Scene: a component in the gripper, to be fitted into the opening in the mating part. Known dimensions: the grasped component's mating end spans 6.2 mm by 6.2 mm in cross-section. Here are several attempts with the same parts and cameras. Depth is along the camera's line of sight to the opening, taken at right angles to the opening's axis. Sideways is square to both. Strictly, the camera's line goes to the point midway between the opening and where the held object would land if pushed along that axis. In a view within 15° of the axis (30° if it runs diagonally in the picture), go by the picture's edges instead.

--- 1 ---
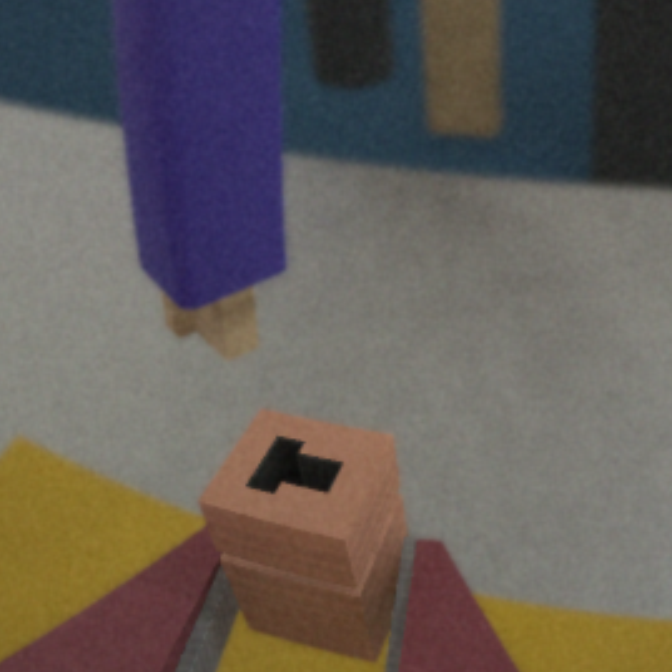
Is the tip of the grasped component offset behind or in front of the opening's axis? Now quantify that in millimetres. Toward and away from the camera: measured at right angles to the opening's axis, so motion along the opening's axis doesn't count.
In front, 3 mm
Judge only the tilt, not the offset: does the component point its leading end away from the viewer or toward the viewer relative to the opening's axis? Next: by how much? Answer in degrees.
Away, 4.4 deg
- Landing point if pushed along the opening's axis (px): [263, 497]

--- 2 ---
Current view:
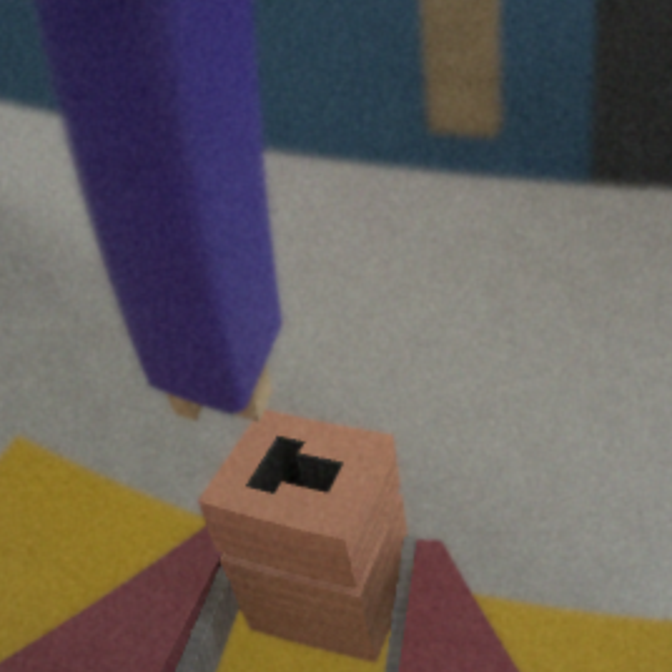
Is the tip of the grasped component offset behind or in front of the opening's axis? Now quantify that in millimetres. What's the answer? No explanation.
In front, 6 mm
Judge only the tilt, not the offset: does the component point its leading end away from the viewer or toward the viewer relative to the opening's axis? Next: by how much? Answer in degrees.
Away, 19.1 deg
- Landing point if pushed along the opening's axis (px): [264, 526]

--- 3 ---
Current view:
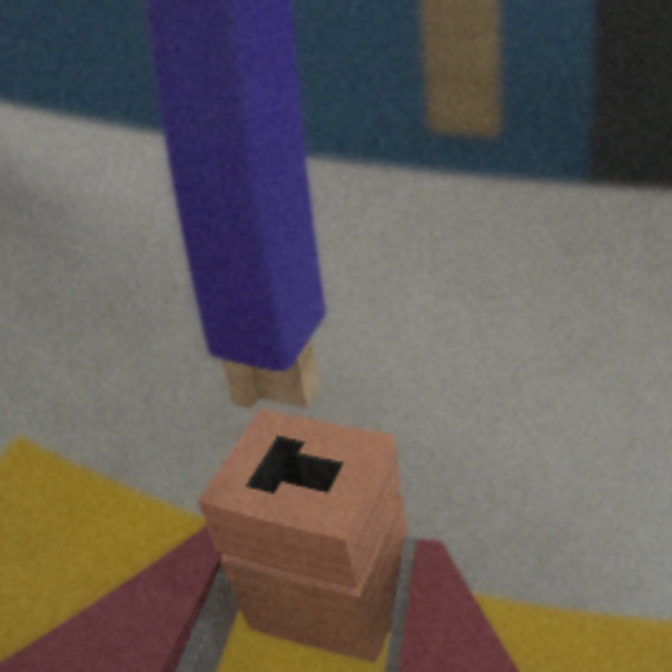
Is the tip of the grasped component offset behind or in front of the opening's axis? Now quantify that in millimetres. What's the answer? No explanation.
0 mm
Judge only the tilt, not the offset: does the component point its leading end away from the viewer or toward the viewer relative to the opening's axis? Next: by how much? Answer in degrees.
0.0 deg
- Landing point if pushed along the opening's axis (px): [298, 469]
